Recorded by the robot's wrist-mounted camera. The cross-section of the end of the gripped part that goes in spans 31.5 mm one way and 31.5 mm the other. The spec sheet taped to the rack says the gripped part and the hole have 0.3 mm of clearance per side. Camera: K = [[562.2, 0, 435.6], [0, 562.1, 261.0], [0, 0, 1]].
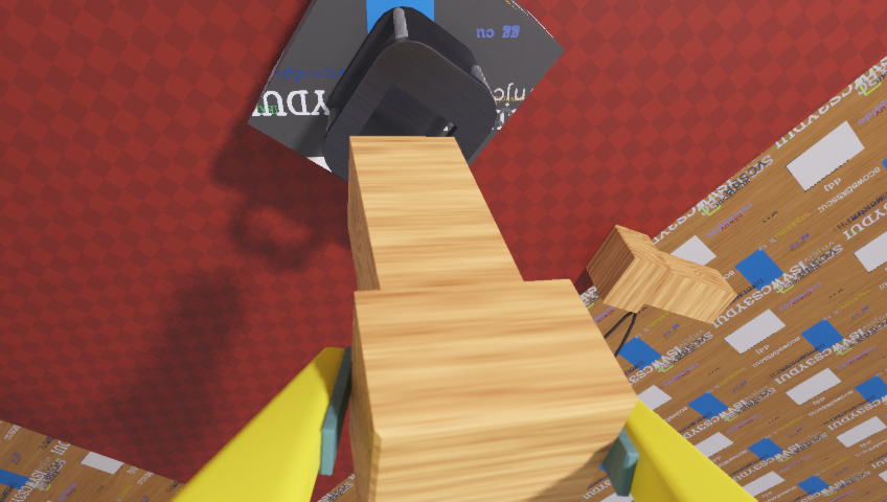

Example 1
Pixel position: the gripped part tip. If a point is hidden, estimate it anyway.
(398, 180)

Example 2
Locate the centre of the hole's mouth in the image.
(403, 137)

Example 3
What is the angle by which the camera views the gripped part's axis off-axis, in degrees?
34

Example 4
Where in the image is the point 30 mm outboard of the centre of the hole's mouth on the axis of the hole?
(406, 170)

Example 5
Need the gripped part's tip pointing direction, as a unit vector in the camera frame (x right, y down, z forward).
[-0.21, -0.65, 0.73]

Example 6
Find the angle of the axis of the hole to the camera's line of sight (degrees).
24

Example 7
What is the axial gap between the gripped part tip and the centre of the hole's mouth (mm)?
59

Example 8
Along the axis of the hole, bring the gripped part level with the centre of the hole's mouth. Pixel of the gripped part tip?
(393, 110)

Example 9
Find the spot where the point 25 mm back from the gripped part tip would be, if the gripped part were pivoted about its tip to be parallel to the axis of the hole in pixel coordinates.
(401, 222)

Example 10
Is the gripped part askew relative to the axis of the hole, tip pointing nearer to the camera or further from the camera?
Nearer

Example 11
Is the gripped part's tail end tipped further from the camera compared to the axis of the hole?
Yes

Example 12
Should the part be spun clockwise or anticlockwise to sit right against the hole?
clockwise

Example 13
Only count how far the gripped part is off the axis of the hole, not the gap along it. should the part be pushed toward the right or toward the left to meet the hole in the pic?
toward the right

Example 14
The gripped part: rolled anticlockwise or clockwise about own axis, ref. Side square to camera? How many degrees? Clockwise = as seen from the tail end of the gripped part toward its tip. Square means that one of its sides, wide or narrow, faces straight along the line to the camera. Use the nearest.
19° clockwise

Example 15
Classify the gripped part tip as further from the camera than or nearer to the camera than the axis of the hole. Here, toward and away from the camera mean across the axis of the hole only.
Nearer

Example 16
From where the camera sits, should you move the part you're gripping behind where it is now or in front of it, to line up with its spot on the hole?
Behind

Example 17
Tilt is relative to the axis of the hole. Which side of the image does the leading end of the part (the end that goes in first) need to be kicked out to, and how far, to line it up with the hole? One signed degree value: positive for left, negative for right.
-7°

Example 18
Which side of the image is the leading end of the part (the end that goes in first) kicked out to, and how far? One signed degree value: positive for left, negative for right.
7°
